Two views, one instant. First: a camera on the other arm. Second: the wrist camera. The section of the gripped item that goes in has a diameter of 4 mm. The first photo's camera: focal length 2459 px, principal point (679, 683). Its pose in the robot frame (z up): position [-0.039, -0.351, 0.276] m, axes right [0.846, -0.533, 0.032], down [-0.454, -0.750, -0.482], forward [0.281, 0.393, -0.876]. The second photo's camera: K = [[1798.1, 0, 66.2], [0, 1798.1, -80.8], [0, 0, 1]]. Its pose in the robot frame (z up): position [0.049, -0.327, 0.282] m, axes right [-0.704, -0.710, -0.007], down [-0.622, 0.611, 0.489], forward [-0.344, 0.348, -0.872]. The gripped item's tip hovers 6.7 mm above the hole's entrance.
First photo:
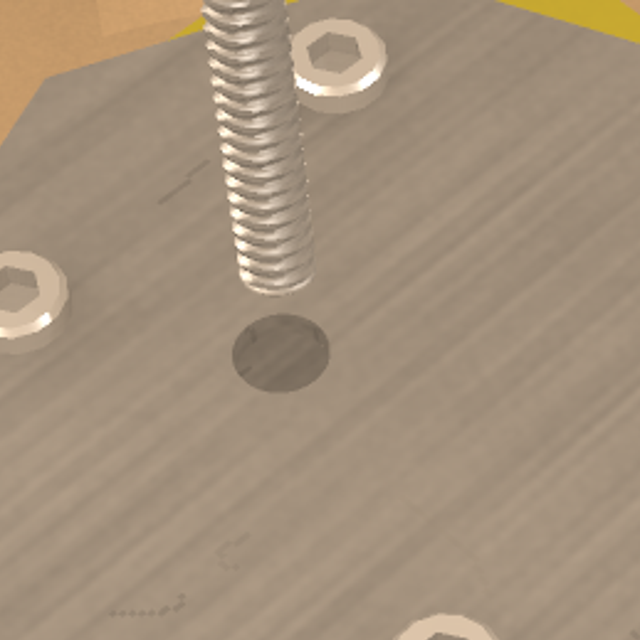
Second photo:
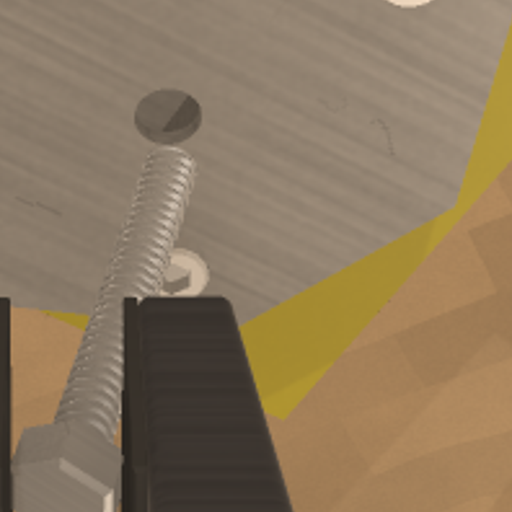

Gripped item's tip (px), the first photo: (278, 275)
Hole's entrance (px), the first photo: (281, 353)
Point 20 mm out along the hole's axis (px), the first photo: (233, 89)
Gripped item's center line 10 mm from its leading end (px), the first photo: (256, 102)
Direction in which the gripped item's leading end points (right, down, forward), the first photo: [-0.01, 0.70, 0.72]
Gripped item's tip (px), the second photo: (171, 164)
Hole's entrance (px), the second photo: (168, 116)
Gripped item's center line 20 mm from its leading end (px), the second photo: (103, 368)
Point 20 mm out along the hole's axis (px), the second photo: (181, 294)
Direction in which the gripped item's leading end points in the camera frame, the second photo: [0.26, -0.54, 0.80]
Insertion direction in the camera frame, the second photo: [0.01, -0.49, 0.87]
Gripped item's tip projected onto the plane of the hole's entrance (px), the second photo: (167, 110)
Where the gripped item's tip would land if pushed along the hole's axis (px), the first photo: (292, 354)

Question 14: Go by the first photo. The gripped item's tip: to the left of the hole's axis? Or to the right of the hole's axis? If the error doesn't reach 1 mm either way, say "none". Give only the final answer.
none

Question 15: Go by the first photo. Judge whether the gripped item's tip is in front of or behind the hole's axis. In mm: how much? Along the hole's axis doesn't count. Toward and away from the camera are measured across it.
0.2 mm in front

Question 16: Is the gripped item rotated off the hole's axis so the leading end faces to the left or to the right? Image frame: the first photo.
Left

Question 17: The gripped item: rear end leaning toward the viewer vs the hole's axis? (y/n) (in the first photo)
No

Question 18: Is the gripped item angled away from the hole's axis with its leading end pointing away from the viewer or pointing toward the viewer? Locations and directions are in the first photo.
Toward

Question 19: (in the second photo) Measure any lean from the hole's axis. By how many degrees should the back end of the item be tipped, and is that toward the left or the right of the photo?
15°, toward the right.

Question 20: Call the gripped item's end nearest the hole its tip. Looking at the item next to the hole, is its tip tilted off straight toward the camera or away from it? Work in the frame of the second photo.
Its tip is tilted off toward the camera.

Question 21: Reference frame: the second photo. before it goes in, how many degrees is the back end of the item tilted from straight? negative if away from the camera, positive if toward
-3°
